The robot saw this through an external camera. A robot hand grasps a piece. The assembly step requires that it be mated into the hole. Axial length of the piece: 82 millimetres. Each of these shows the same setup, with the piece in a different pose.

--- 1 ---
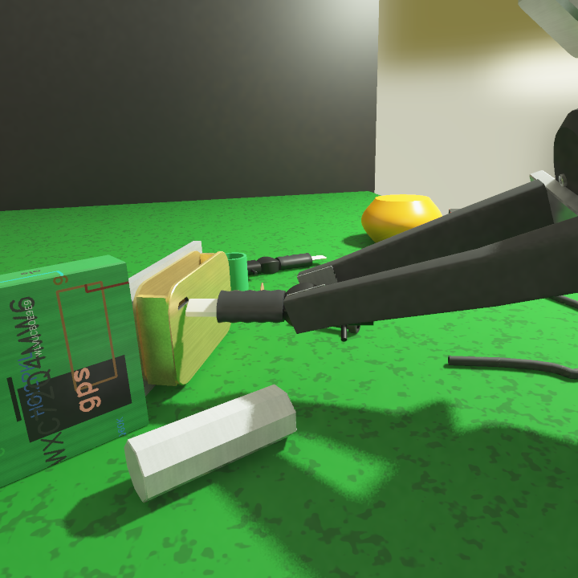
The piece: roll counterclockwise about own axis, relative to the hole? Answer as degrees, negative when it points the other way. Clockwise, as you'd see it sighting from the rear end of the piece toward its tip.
28
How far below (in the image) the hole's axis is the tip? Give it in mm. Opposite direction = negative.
1.6
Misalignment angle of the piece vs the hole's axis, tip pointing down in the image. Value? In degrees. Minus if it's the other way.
3
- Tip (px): (187, 306)

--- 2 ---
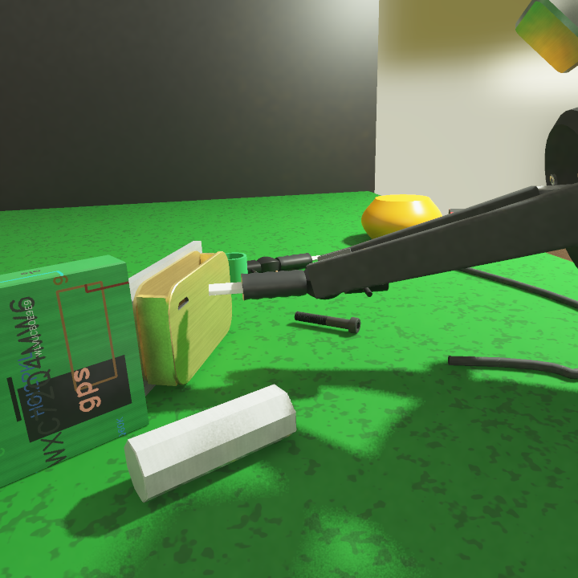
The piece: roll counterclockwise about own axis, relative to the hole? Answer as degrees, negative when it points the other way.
6
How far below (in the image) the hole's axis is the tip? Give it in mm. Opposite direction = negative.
-6.5
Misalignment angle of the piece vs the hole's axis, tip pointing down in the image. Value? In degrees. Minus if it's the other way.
6
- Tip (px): (208, 289)

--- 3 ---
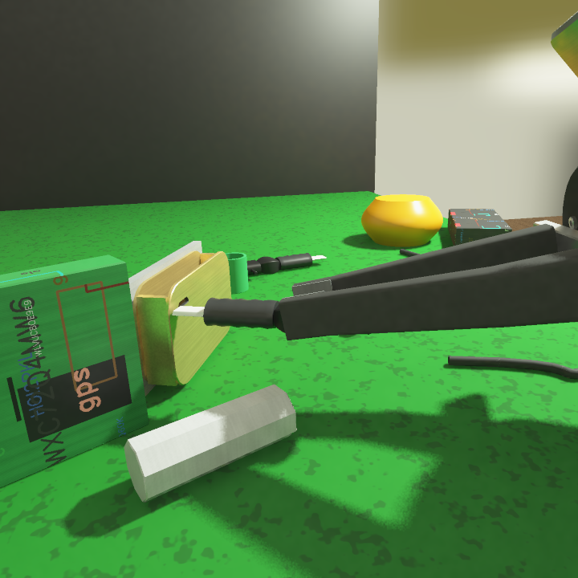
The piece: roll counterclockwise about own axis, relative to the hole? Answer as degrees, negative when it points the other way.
-5
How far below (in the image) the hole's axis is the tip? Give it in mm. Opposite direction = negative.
3.4
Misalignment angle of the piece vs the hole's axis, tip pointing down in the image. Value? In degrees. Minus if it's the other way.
0
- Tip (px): (177, 310)

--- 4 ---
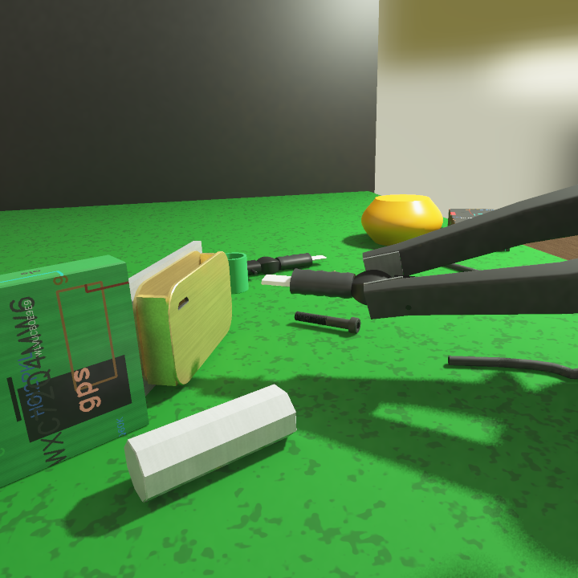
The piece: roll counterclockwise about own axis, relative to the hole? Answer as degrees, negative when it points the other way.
5
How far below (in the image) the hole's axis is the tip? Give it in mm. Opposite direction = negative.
-12.5
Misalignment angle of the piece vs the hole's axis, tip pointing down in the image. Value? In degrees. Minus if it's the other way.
-3
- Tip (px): (264, 278)

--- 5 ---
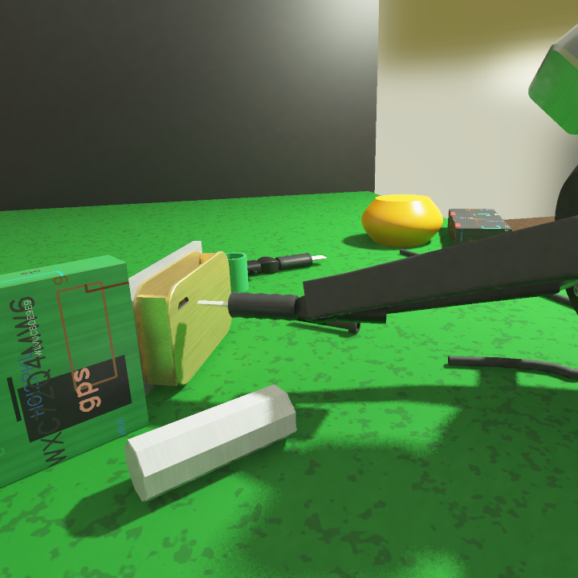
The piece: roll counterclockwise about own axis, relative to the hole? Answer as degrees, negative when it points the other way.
-26
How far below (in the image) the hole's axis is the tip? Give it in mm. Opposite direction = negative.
-0.2
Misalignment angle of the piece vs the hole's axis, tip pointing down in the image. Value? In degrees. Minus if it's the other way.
-1
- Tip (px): (201, 303)
